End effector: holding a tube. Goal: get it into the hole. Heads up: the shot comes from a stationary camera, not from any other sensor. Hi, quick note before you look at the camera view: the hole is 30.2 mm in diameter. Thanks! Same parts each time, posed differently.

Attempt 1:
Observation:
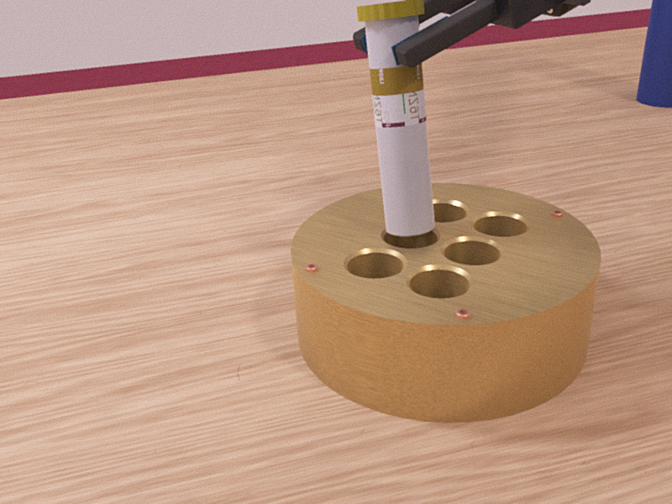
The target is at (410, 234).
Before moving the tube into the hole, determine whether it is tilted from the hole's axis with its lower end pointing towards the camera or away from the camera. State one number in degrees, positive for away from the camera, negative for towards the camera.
-9

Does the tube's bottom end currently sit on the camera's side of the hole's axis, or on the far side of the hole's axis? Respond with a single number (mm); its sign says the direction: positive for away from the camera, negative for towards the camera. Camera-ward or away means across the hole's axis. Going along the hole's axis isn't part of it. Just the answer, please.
0
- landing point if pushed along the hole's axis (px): (410, 234)

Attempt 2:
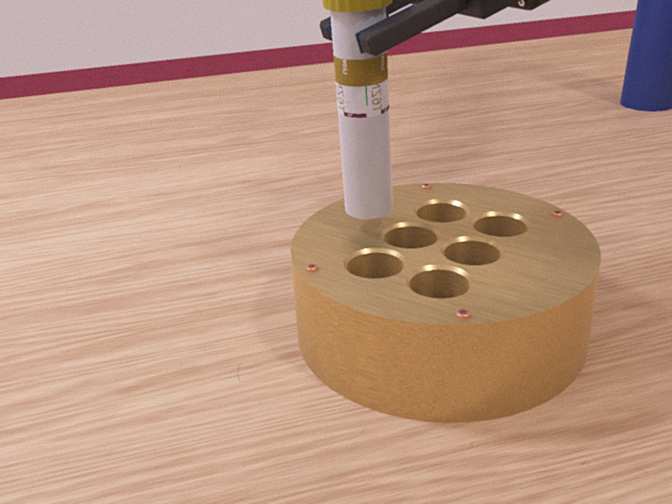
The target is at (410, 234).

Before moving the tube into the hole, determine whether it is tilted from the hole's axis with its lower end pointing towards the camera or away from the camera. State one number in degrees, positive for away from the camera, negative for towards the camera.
3

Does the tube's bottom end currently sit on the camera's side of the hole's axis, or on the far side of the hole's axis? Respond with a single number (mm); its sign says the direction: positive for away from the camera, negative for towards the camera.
12
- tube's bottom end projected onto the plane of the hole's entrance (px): (369, 226)
